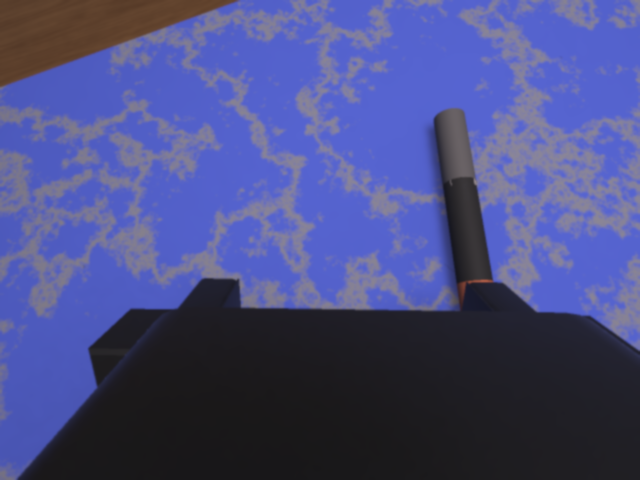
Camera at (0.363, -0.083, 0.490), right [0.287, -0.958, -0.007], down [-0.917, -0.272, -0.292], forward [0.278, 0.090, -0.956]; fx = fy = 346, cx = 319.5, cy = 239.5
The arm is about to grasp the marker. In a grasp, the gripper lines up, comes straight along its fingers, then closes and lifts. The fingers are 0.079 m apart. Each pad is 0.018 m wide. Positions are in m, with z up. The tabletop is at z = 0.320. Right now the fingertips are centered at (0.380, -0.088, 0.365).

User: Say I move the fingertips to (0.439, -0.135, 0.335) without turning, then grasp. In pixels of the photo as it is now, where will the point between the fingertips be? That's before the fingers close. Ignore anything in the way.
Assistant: (472, 219)

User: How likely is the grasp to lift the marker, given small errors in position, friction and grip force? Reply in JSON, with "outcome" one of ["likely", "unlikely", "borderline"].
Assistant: {"outcome": "likely"}

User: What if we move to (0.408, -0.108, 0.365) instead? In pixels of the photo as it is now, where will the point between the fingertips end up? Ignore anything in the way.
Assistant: (422, 245)
